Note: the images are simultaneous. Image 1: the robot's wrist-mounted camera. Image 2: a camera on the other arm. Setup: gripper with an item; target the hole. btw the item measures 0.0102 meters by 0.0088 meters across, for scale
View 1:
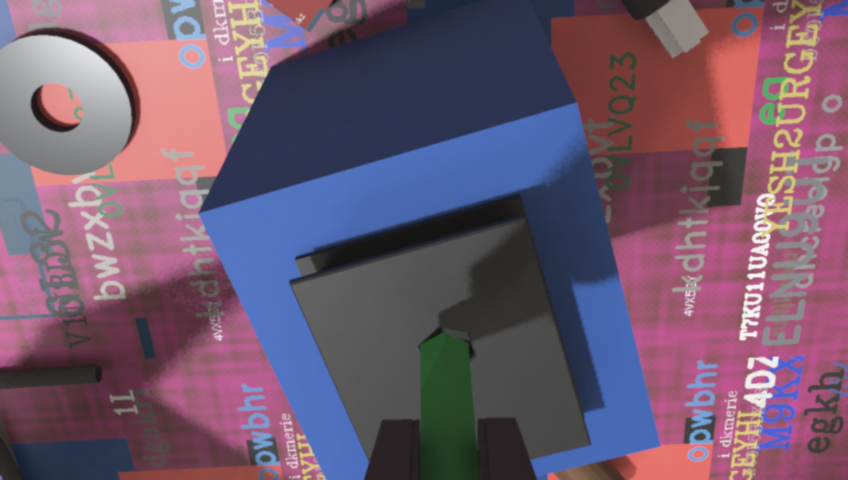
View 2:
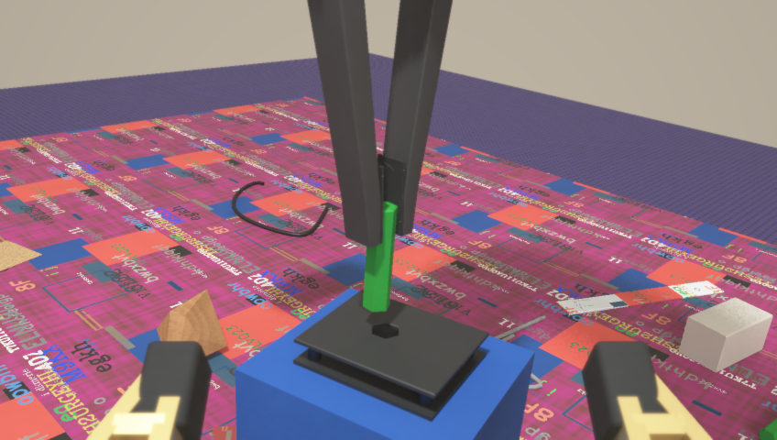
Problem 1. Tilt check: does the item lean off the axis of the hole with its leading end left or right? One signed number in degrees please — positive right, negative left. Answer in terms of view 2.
0

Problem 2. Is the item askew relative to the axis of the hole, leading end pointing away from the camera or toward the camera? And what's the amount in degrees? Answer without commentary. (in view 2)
0°

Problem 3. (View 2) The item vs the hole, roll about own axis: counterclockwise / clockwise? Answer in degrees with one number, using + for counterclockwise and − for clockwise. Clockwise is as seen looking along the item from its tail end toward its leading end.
-16

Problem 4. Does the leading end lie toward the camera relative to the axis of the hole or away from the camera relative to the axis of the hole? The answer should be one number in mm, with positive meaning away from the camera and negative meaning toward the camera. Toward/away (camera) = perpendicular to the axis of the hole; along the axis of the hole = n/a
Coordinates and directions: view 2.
3

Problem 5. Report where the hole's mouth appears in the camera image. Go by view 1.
(447, 351)

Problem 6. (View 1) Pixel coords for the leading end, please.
(444, 353)

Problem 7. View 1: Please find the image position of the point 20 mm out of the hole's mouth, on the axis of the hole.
(450, 416)

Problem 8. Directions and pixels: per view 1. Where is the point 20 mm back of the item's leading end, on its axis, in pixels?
(447, 422)

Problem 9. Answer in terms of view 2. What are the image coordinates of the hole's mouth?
(385, 330)

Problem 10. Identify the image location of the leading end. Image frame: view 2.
(376, 306)

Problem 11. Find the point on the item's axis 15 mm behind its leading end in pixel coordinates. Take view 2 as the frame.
(378, 270)

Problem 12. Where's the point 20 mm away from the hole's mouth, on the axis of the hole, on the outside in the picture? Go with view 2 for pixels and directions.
(389, 281)

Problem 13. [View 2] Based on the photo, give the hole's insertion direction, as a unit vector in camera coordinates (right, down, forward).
[-0.07, 0.92, 0.39]

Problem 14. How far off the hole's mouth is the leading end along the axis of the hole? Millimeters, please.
8 mm

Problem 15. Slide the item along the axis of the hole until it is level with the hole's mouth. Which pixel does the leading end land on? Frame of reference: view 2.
(374, 324)

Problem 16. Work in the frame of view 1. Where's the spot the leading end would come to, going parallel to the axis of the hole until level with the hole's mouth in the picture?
(443, 330)
